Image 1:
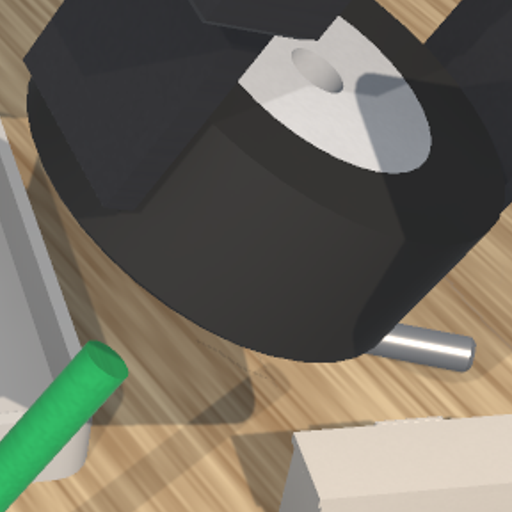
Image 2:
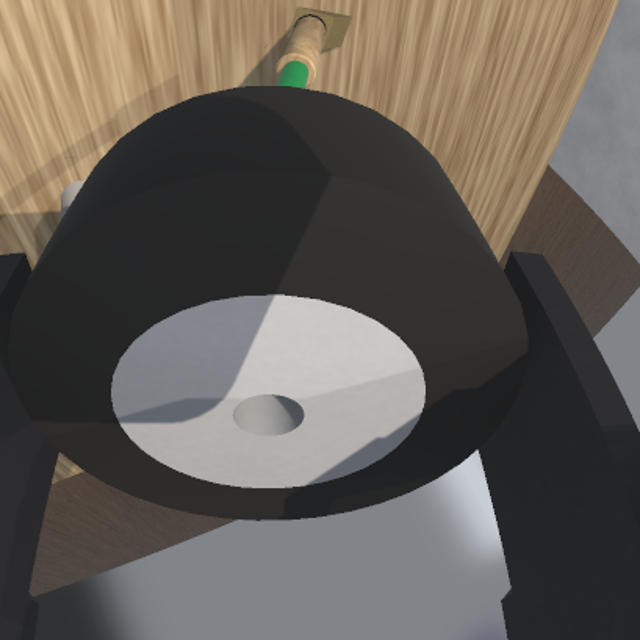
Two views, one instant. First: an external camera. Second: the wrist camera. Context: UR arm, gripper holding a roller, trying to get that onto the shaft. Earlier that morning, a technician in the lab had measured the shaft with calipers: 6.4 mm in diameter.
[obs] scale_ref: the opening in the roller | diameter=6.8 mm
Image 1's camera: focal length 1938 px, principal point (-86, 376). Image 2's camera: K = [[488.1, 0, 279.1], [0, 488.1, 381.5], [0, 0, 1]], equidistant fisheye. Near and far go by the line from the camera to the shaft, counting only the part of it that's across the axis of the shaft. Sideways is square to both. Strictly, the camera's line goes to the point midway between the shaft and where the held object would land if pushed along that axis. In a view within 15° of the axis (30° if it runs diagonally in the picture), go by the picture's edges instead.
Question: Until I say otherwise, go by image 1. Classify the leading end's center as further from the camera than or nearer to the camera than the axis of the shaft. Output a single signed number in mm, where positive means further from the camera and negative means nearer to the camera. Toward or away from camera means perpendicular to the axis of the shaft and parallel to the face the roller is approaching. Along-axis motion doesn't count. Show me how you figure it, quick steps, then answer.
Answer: Image 1: leading end at (211, 196), shaft at (107, 359)
Image 2: leading end at (268, 283), shaft at (264, 169)
Let g be the gap along the axis, d the offset away from image 1's camera, and s the offset to the right in image 1
s ≈ -3.5 mm
In image 1 it looks 21.4 mm out along the axis: 0.9 g + 0.43 d = 21.4
In image 2 it looks 4.4 mm across the axis (right is positive): -0.64 d - 0.77 s = 4.4
Solving: g = 25.1 mm, d = -2.7 mm
Final answer: -2.7
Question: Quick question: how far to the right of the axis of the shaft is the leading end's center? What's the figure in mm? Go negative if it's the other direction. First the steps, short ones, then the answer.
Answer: Leading end at (211, 196), shaft at (107, 359)
Gap along the axis ≈ 25.0 mm
Pushed straight on, it lands at (79, 347)
Its miss has a component of 29.2 px to the left
Scale that way ≈ 8.39 px/mm
Offset = 29.2 / 8.39 = 3.5 mm
Final answer: -3.5
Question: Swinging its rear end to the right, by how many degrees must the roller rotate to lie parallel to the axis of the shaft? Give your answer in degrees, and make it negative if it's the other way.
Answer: 1
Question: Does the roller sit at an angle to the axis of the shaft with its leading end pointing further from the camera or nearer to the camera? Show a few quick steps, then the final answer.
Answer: If it were straight, the roller would be seen about 70° from end-on
It's seen about 61° from end-on
Its rear end leans 70 - 61 = 9° nearer to the camera, so its leading end points further from the camera
Final answer: Further
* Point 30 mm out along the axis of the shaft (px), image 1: (268, 179)
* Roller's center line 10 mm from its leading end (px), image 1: (263, 134)
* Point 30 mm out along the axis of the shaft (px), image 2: (225, 301)
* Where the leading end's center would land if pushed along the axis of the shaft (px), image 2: (290, 178)
